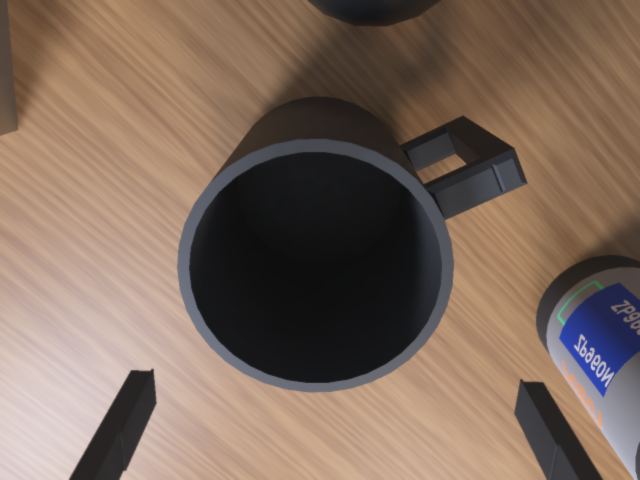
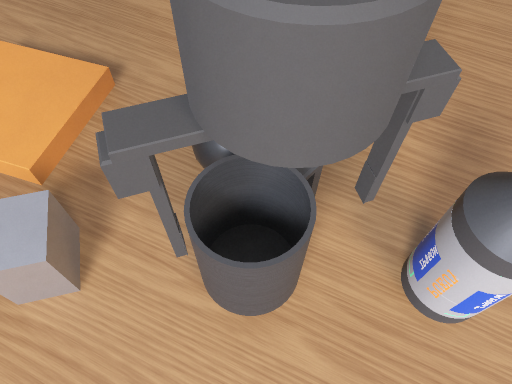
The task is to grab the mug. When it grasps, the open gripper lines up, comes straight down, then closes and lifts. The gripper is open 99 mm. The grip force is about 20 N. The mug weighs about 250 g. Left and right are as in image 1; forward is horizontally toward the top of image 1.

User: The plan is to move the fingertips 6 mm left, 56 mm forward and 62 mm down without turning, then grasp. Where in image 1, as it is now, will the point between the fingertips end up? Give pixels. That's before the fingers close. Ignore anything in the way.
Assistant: (317, 142)

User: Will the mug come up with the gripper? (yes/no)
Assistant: no

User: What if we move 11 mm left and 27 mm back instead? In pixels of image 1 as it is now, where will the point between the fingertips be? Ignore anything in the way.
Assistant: (298, 468)
